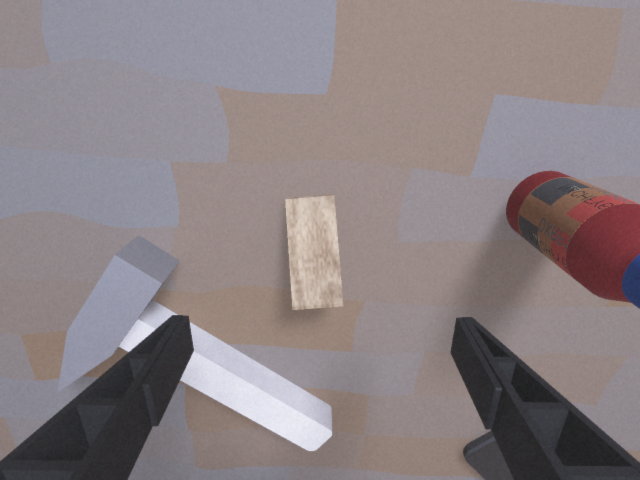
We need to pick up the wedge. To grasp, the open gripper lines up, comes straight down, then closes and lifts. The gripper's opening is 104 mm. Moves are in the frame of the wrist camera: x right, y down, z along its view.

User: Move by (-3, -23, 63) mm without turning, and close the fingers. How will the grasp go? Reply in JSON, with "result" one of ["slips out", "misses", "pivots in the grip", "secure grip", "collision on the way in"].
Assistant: {"result": "secure grip"}

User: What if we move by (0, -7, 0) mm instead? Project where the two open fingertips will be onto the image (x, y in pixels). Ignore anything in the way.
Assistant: (191, 314) and (452, 316)

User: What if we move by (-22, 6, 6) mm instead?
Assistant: (142, 343) and (393, 345)
